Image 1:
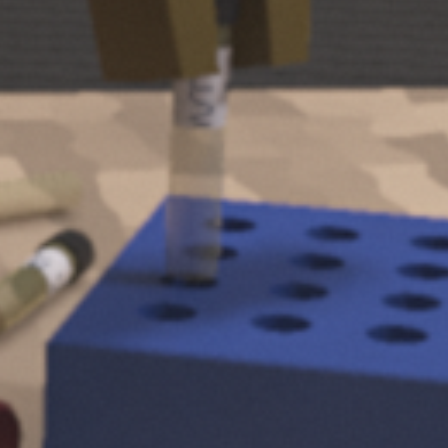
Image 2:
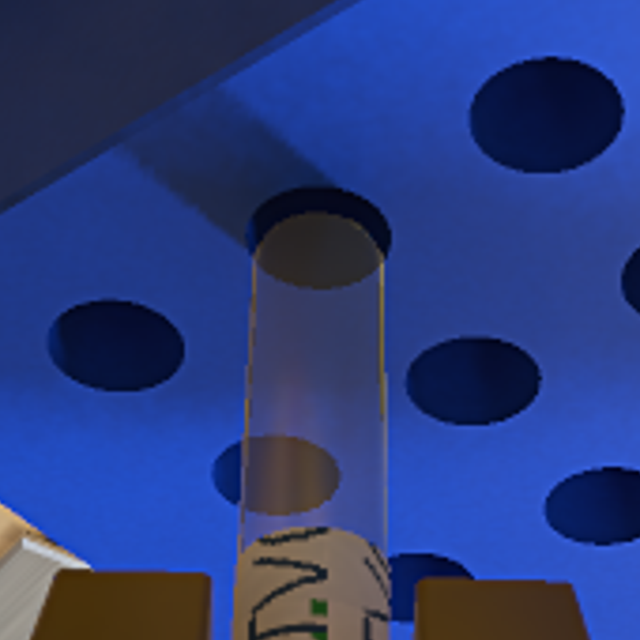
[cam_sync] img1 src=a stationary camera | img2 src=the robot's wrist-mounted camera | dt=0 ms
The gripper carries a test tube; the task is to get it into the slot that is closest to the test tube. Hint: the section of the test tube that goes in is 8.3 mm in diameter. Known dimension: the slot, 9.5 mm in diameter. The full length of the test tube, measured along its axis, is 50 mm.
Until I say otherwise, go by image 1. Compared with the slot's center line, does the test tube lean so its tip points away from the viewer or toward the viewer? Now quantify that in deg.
toward, 1 deg
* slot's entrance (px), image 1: [189, 281]
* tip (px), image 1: [190, 273]
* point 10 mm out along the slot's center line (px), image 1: [192, 220]
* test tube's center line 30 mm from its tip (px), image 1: [200, 87]
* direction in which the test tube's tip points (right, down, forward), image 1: [-0.02, 0.93, 0.37]
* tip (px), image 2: [318, 254]
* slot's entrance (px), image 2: [318, 238]
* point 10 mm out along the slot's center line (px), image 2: [314, 355]
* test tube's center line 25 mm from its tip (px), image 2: [312, 581]
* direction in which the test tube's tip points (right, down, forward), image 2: [0.00, -0.66, 0.75]
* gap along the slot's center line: 1.2 mm
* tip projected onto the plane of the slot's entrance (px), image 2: [318, 240]
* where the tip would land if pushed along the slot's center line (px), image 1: [190, 281]
